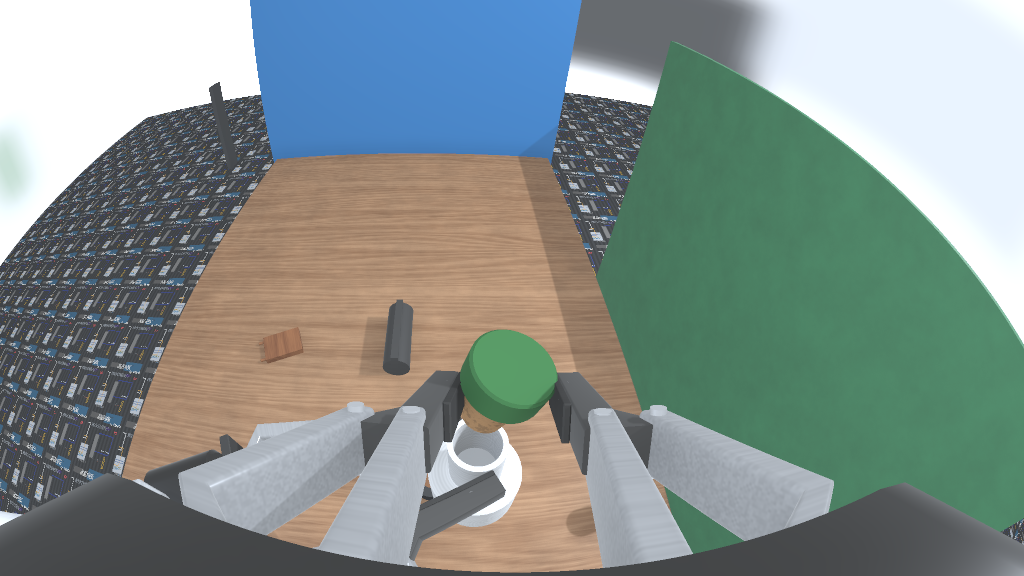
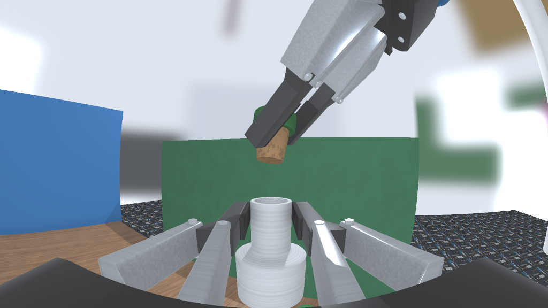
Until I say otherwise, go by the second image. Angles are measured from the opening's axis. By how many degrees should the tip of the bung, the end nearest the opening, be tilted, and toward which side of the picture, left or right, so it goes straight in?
7° to the right
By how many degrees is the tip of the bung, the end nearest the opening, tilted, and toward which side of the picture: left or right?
7° to the left
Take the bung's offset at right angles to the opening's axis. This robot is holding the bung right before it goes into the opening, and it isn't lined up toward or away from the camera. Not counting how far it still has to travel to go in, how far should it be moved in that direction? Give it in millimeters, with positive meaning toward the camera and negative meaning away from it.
+1.7 mm
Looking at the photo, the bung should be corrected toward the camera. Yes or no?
Yes
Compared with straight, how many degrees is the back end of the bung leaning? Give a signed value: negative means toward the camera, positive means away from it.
+13°
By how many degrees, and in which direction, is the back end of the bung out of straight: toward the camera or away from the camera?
13°, away from the camera
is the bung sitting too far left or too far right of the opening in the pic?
too far left
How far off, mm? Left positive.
1.3 mm
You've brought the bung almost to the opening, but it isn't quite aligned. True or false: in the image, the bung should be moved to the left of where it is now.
False
